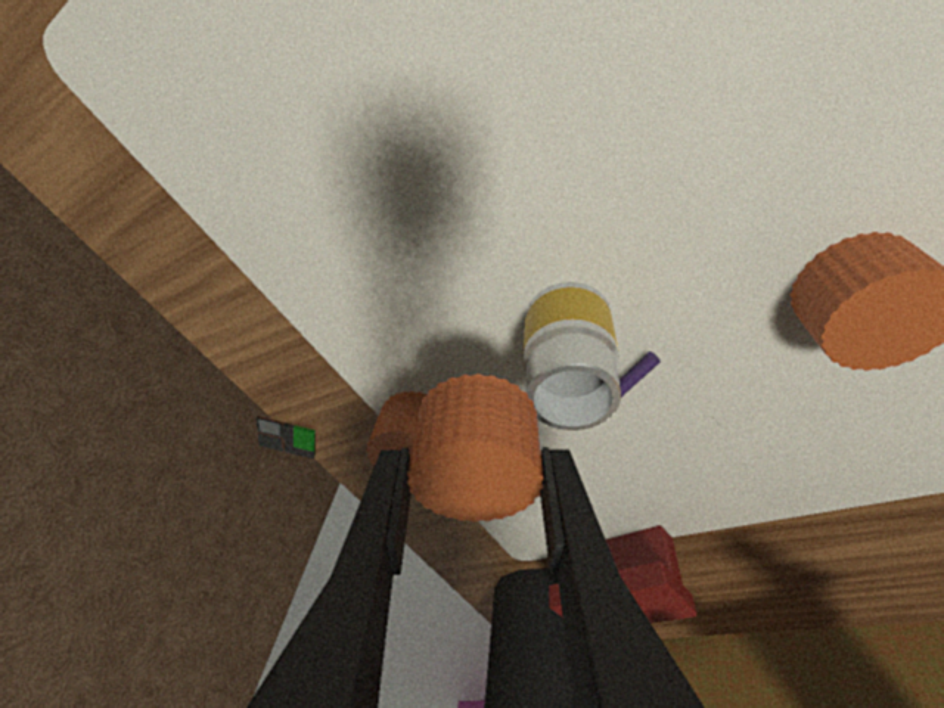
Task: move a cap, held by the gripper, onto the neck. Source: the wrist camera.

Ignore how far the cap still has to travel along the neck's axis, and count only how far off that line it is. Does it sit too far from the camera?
Yes.
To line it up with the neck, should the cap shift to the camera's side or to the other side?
the camera's side
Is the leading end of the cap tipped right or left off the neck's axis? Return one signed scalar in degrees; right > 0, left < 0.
-5
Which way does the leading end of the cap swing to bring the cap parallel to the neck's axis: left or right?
Right
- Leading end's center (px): (477, 418)
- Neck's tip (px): (572, 400)
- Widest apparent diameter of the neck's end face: 92 px
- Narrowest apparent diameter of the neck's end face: 65 px
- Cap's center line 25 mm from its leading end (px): (475, 482)
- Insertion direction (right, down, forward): [0.11, -0.64, 0.76]
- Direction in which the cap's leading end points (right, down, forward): [0.03, -0.64, 0.76]
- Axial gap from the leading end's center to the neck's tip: 8 mm
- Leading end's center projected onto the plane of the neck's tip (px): (480, 401)
